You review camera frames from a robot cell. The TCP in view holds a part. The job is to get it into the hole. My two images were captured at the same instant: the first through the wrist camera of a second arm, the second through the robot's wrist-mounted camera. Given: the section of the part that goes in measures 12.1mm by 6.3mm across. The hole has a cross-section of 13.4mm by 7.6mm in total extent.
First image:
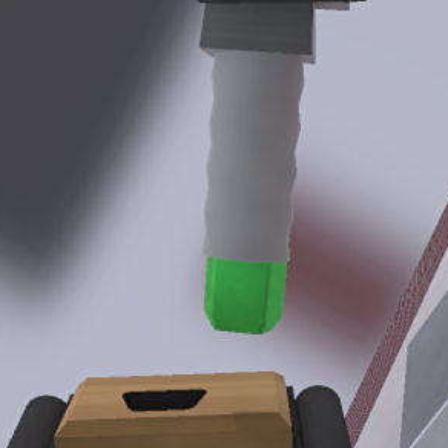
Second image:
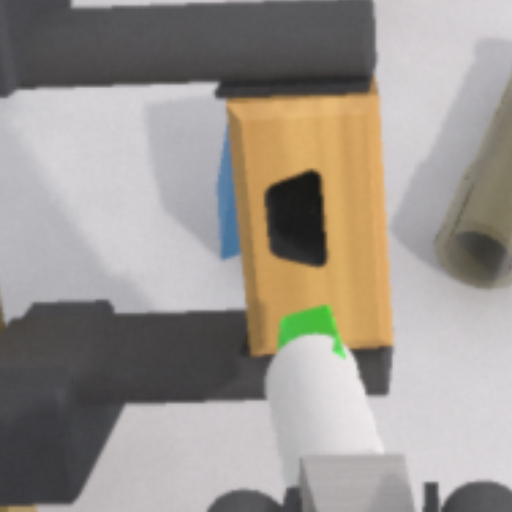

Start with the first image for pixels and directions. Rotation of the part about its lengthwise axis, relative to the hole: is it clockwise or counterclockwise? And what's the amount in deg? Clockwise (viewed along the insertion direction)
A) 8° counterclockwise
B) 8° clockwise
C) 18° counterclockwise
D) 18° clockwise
B

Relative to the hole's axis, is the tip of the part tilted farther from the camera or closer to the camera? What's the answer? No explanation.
closer

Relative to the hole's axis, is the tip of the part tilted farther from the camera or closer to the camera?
closer

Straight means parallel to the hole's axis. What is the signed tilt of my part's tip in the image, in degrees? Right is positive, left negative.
-6°

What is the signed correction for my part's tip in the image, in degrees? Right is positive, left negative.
6°

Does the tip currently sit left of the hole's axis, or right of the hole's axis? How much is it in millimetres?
right, 12 mm

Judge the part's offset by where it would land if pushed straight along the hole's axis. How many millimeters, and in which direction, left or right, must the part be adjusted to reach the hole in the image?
12 mm, left
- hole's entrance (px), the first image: (163, 400)
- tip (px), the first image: (239, 329)
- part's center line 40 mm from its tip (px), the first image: (260, 46)
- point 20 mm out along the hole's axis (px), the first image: (153, 274)
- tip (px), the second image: (300, 340)
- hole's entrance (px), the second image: (295, 220)
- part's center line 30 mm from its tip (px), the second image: (334, 470)
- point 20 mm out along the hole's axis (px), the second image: (294, 272)
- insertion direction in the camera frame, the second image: [-0.10, -0.38, 0.92]
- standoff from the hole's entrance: 11 mm
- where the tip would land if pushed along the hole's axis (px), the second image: (301, 308)
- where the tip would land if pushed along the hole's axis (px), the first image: (242, 397)
